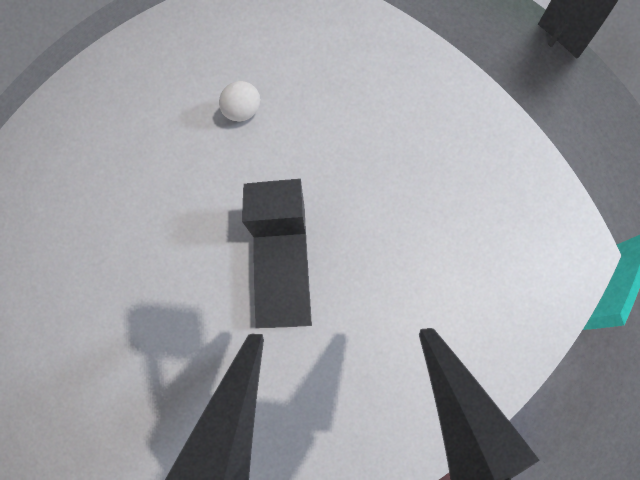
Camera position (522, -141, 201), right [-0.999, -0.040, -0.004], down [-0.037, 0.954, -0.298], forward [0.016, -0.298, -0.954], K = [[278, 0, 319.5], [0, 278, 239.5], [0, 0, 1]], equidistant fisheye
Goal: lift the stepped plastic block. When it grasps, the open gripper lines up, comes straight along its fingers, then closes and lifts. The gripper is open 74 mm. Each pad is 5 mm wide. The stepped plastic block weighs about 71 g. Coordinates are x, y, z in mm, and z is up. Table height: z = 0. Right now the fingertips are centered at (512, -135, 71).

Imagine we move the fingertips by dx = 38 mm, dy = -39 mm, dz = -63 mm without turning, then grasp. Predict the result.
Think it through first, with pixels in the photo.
Open fingertips: (233, 275) and (335, 274)
Their height above the table: 8 mm
Way in: clear.
The fingers overlap it by 10 mm from their tips.
Width at the pads: 38 mm
Once gripped, the pads press on it about 5° from head-on.
Weight: about 71 g
Center of mass: (278, 241)
The pads can hold that.
Answer: It's held firmly, and lifts cleanly.

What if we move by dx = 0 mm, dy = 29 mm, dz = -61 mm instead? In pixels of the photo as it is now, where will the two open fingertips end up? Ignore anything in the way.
(279, 374) and (388, 371)

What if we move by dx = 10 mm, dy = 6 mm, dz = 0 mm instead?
(241, 347) and (399, 345)

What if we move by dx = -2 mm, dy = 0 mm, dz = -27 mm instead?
(277, 335) and (407, 330)

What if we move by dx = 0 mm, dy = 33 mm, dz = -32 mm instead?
(272, 388) and (399, 384)
